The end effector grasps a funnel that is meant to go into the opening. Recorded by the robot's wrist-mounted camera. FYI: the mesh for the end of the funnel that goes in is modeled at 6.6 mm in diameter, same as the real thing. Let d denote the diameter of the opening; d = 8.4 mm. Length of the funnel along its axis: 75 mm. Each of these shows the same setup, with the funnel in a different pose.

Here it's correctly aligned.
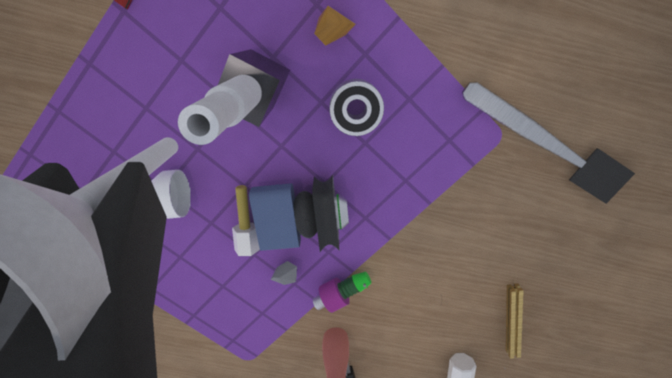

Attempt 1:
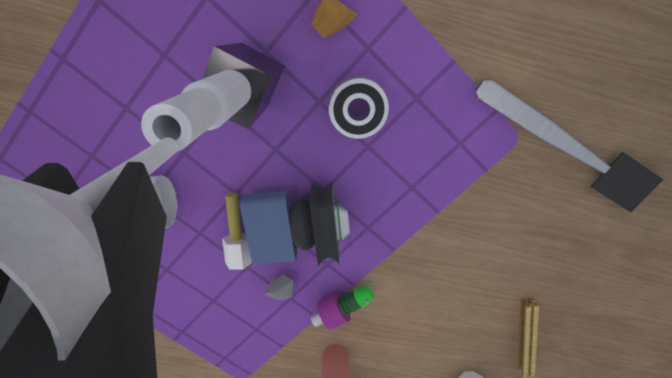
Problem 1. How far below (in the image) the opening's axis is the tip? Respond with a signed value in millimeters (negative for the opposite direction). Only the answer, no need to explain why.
5
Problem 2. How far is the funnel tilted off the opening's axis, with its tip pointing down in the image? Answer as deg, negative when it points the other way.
0
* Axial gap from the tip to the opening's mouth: 1 mm

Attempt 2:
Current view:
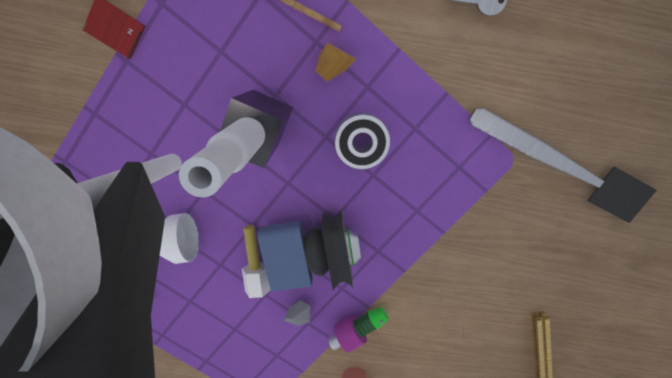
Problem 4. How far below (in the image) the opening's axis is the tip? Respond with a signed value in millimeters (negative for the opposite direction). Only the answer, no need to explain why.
-10
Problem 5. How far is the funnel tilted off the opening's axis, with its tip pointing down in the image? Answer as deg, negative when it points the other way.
5
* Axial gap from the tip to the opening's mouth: 16 mm

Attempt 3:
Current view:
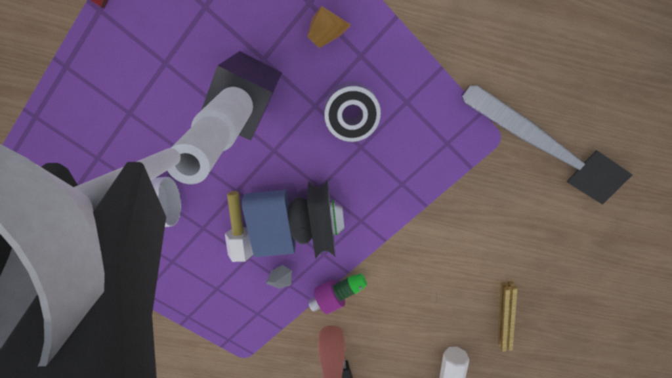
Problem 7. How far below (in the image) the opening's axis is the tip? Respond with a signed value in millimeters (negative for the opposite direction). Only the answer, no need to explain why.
-7
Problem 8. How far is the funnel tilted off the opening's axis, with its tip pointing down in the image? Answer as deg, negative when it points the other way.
10
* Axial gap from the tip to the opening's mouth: 11 mm

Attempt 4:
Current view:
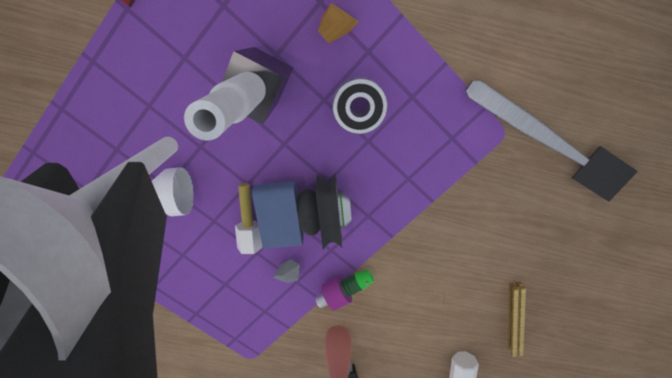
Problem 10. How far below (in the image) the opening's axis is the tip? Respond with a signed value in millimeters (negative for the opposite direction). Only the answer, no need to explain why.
1
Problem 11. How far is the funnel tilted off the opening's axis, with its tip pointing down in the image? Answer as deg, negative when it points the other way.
0
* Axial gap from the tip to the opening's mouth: 27 mm

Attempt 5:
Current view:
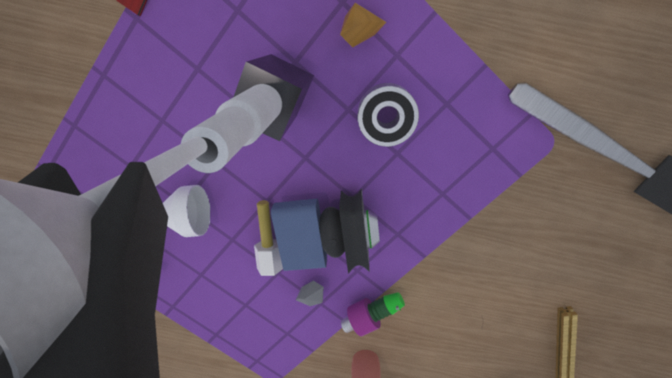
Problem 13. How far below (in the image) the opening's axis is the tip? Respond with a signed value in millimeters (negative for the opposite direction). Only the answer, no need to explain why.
-3
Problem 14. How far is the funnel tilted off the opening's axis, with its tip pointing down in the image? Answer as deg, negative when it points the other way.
0
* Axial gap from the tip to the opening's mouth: 3 mm

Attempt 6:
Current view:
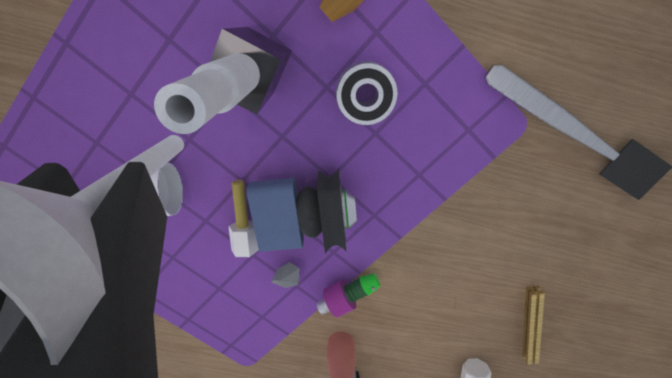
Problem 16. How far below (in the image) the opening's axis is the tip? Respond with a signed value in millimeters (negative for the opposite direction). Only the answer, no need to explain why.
10
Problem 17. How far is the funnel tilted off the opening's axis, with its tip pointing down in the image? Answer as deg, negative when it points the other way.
0
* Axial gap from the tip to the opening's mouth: 2 mm

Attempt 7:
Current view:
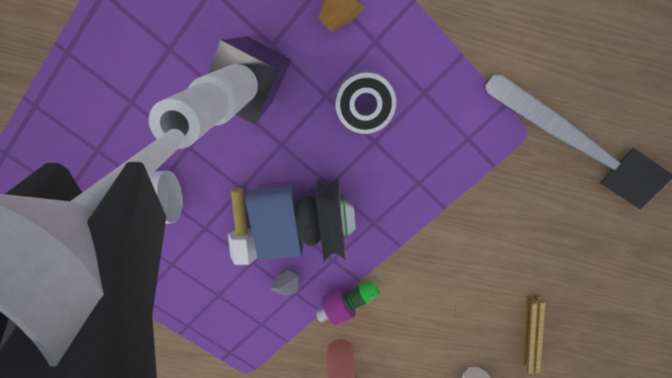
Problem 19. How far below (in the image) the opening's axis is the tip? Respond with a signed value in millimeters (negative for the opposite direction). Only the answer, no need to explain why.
4
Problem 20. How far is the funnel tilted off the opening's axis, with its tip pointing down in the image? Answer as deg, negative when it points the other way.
-4
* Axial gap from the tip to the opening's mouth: 0 mm
